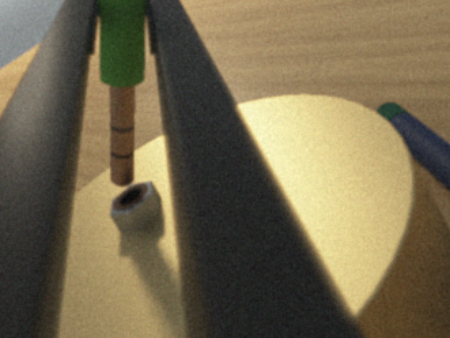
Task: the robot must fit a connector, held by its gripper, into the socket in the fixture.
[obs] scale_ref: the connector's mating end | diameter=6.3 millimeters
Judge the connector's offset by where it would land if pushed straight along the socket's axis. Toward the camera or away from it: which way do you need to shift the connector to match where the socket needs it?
Toward
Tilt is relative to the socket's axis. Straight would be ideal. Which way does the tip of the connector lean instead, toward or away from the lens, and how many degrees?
Away from the lens, 17°
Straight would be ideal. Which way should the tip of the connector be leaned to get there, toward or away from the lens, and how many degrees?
Toward the lens, 17°
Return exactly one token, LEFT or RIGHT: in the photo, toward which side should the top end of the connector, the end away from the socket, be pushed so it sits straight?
LEFT
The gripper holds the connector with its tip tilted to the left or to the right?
The tip is tilted to the left.
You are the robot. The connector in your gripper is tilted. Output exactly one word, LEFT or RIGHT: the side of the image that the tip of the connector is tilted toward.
LEFT
